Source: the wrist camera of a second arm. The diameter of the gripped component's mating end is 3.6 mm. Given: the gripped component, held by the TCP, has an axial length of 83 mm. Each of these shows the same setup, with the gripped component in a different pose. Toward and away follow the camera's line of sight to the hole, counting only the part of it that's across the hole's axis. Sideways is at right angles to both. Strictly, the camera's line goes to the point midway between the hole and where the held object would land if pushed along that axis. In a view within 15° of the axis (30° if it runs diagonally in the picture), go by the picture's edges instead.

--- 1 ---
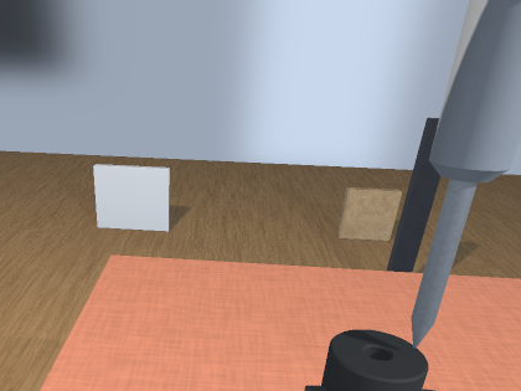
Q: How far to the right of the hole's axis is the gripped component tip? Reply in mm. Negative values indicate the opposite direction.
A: +5.4

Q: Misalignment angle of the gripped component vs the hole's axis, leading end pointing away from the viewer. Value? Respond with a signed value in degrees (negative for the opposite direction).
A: -1

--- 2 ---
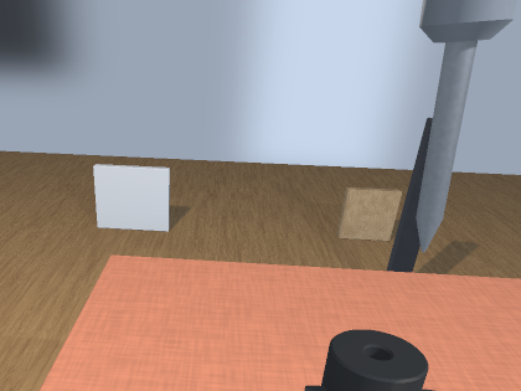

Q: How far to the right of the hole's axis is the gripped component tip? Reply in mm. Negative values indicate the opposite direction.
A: +2.6

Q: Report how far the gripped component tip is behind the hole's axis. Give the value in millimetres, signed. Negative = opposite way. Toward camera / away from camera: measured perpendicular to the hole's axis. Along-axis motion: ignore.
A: +1.4

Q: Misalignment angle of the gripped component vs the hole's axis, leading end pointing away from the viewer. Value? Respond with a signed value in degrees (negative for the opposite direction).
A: +3

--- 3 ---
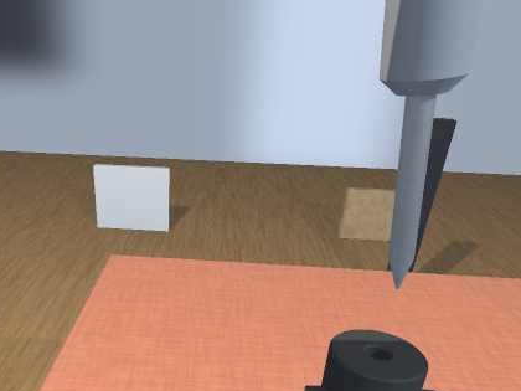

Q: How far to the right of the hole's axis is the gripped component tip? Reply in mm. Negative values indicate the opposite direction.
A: +0.4

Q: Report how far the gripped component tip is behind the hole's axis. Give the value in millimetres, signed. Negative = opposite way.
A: -1.5

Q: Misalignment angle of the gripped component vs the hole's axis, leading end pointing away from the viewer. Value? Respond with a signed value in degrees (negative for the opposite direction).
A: +7

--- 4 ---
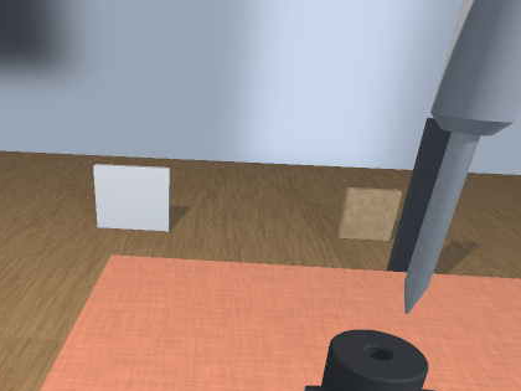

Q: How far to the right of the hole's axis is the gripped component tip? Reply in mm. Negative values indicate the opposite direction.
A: +2.7

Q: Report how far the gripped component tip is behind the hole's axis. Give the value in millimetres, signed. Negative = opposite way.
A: +1.6

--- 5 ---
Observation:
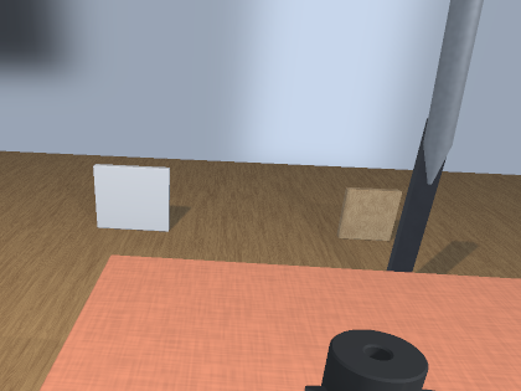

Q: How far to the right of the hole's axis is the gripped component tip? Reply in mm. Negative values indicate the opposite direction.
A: +1.0

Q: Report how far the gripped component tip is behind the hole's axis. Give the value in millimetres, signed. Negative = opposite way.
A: -0.7

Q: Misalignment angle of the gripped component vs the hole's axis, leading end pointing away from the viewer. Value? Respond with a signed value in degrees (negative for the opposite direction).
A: +2

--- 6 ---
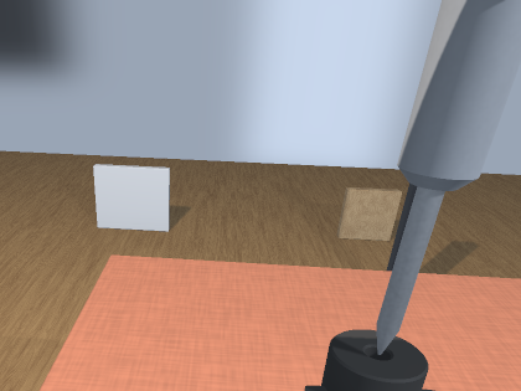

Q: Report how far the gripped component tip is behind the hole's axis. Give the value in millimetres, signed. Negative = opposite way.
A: -2.3

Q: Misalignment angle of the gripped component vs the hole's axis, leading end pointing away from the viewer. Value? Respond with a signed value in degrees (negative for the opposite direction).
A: +1

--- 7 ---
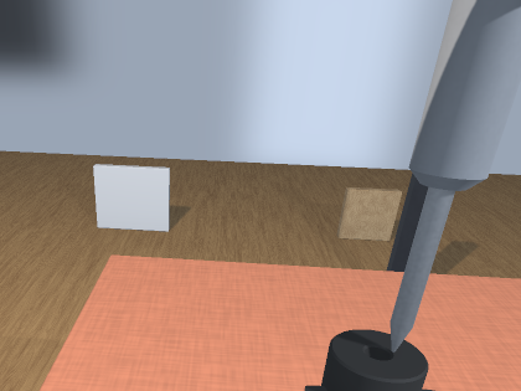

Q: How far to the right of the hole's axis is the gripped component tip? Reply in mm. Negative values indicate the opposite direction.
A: +2.3

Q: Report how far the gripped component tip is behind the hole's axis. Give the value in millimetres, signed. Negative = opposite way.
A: +1.4

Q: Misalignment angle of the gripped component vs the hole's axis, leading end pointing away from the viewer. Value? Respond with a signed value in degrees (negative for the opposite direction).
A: -1

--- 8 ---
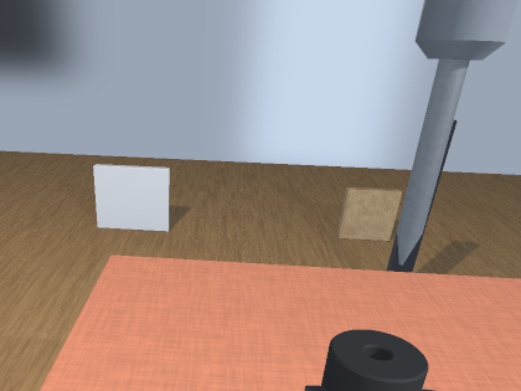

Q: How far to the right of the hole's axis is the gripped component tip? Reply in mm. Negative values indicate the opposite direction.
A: 0.0

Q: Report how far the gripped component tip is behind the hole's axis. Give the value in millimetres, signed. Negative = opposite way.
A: 0.0

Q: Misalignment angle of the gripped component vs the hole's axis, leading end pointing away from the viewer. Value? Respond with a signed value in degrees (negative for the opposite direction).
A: 0
